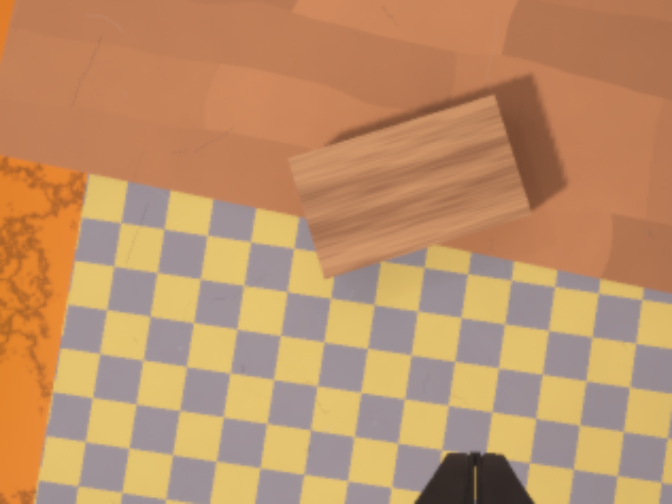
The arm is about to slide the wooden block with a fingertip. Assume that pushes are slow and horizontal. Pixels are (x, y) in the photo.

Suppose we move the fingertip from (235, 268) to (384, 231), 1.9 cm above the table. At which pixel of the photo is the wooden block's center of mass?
(412, 188)

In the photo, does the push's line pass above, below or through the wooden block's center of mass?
Below it

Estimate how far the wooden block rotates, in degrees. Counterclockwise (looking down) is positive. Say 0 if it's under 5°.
13
